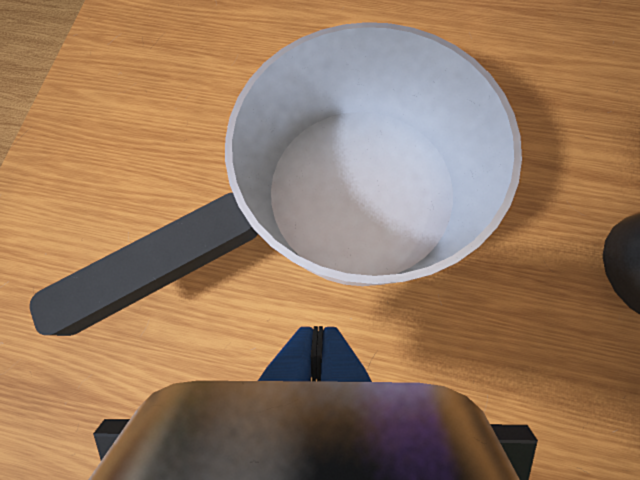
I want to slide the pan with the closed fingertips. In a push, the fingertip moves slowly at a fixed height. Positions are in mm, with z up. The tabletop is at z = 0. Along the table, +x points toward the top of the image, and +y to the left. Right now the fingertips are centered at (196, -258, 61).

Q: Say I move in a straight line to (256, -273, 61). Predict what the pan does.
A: It slides along with almost no turn.
